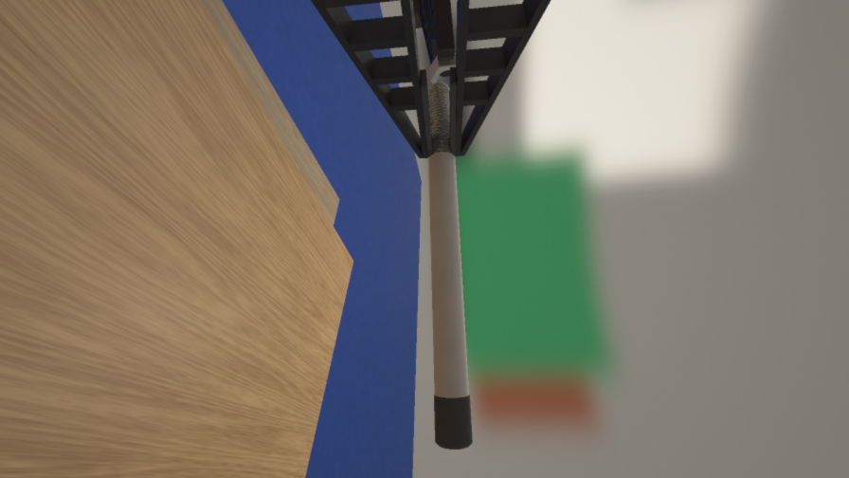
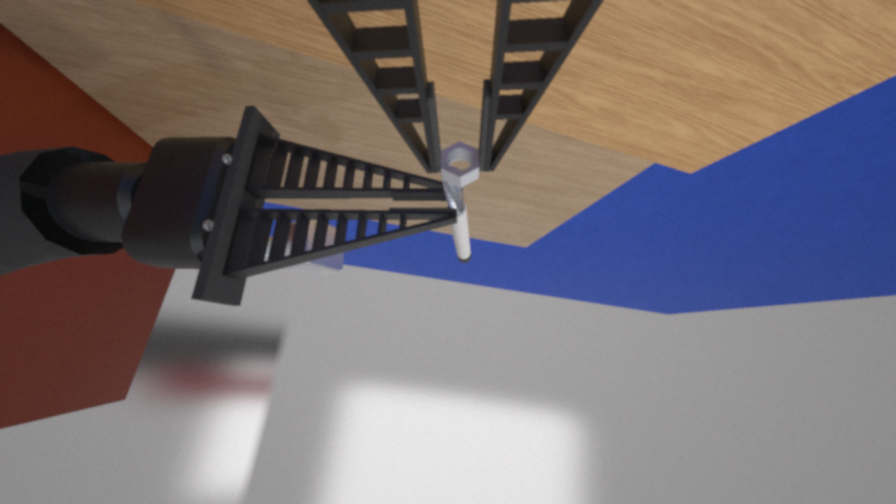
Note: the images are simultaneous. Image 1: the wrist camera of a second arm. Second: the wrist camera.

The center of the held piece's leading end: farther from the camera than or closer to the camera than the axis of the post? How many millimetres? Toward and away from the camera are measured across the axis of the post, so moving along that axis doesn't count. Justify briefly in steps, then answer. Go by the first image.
The first image: leading end at (447, 79), post at (438, 89)
The second image: leading end at (460, 170), post at (451, 174)
Let g be the gap along the axis, d the offset away from the first image's camera, and s the offset to the right in the first image
s ≈ 3.7 mm
In the first image it looks 3.5 mm out along the axis: 0.71 g - 0.7 d + 0.01 s = 3.5
In the second image it looks 3.4 mm across the axis (right is positive): 0.98 d - 0.2 s = 3.4
Solving: g = 9.0 mm, d = 4.2 mm
=> farther, 4.2 mm
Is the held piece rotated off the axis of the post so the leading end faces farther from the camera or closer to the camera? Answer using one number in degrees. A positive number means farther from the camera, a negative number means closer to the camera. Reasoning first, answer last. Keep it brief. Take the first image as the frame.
Leading end at (447, 79)
10 mm back along its center line: (444, 62)
If it were straight, that would be at (446, 61)
The difference has a component of 0.9 px farther from the camera
At about 2.02 px/mm, that's 0.9 / 2.02 = 0.4 mm
Its rear end leans asin(0.4 / 10) = 2° that way, so its leading end points closer to the camera
=> -2
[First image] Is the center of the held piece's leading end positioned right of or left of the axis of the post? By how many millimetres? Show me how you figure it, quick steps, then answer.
Leading end at (447, 79), post at (438, 89)
Gap along the axis ≈ 9.0 mm
Pushed straight on, it lands at (448, 96)
Its miss has a component of 9.4 px right
Scale that way ≈ 2.5 px/mm
Offset = 9.4 / 2.5 = 3.8 mm
=> right, 3.8 mm
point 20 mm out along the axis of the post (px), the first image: (437, 51)
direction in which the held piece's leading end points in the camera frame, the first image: [0.08, 0.93, -0.37]
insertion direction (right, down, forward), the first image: [0.02, 0.95, -0.32]
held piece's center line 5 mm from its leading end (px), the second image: (459, 162)
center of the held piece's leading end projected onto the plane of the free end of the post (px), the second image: (461, 183)
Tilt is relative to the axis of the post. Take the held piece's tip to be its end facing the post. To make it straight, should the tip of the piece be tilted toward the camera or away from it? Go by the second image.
The tip should be tilted 4° away from the camera.
